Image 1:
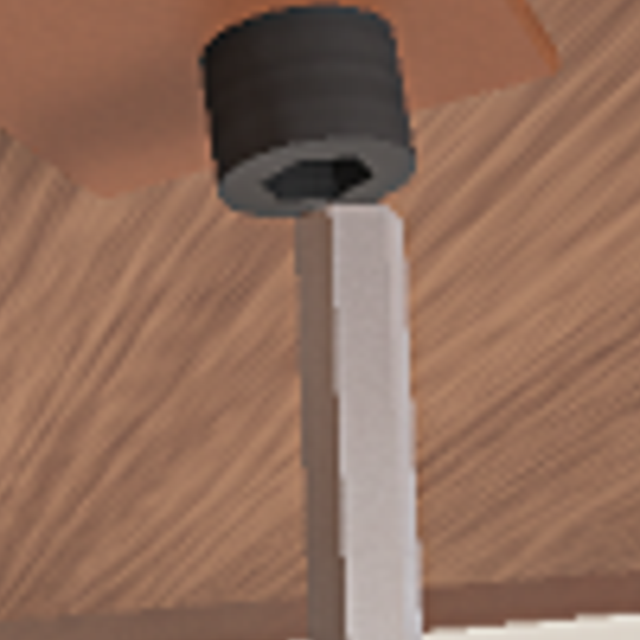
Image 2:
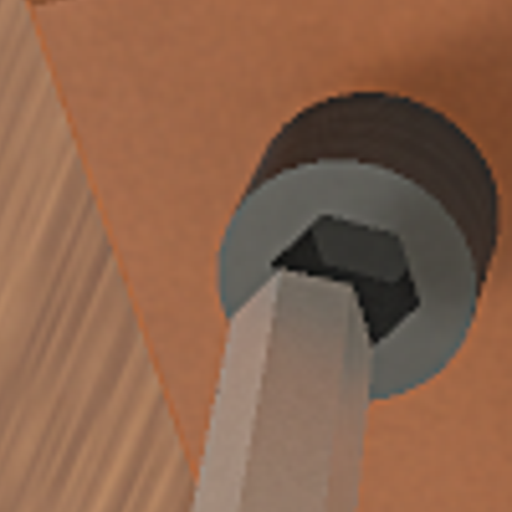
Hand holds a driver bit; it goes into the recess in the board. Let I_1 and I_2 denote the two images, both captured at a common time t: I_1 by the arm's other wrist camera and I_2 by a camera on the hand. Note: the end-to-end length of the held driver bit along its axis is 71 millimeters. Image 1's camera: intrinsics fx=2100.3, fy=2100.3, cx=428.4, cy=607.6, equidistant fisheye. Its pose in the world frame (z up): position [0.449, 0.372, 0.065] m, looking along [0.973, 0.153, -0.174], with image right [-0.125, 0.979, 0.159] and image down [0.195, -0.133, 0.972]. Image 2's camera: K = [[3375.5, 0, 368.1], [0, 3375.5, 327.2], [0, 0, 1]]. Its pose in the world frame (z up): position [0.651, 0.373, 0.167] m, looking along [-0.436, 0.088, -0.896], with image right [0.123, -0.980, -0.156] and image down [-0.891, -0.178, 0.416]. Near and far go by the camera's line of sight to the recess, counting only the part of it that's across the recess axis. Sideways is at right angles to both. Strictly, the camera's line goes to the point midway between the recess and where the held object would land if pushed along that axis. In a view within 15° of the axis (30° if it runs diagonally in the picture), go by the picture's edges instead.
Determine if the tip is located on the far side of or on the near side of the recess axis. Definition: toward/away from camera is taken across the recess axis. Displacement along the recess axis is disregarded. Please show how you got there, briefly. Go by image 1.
Image 1: tip at (348, 214), recess at (317, 179)
Image 2: tip at (303, 330), recess at (346, 283)
Let g be the gap along the axis, d the offset away from image 1's camera, and s the offset to the right in image 1
s ≈ 1.7 mm
In image 1 it looks 2.6 mm out along the axis: 0.93 g + 0.38 d = 2.6
In image 2 it looks 3.0 mm out along the axis: 0.44 g - 0.84 d + 0.32 s = 3.0
Solving: g = 3.3 mm, d = -1.2 mm
Answer: near side
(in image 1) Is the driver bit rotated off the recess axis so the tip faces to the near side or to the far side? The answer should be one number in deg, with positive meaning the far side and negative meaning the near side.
-2
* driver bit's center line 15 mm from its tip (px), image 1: (357, 436)
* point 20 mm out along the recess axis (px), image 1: (363, 466)
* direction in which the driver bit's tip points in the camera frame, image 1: [-0.05, -0.99, 0.14]
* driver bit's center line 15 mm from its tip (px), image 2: (283, 456)
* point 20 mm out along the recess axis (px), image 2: (275, 461)
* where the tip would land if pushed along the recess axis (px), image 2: (314, 303)
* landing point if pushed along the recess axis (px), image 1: (341, 168)
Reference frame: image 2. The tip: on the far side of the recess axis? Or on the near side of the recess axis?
far side
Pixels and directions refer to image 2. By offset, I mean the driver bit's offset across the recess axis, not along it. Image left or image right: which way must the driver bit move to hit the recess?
Image right
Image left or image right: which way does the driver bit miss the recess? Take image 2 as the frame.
Image left
